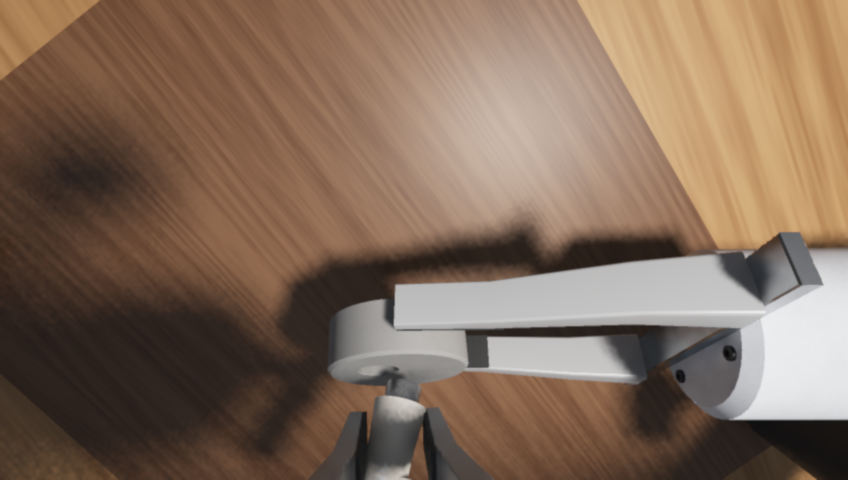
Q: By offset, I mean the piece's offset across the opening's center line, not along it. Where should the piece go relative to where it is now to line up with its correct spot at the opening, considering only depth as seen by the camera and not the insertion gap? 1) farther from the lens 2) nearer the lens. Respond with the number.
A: 2
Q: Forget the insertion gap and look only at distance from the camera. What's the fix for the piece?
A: Move it toward the camera.
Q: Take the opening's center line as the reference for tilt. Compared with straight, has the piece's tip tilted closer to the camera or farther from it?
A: Farther from the camera.
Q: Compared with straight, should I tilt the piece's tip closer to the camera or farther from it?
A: Closer to the camera.
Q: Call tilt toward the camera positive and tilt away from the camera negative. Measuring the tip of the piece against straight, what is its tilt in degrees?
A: -4.9°
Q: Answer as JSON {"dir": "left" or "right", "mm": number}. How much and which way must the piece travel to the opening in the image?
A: {"dir": "left", "mm": 9.2}
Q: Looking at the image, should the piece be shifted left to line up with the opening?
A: Yes
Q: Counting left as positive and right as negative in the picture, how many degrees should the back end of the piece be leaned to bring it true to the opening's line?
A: -14.7°
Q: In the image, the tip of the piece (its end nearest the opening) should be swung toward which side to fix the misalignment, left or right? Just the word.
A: left
